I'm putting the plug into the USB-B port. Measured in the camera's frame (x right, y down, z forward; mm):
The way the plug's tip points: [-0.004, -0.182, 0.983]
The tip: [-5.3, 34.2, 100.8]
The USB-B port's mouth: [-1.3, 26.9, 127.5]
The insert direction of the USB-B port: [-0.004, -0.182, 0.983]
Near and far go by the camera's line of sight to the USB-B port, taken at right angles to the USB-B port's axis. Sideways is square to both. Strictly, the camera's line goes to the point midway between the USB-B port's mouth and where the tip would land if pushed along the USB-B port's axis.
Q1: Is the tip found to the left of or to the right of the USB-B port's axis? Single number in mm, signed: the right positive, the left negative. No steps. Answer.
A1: -4.0
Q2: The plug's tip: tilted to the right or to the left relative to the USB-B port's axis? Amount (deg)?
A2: 0 degrees
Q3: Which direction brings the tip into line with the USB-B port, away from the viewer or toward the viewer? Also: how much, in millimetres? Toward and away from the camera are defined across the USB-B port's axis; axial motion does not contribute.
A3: toward, 2.6 mm
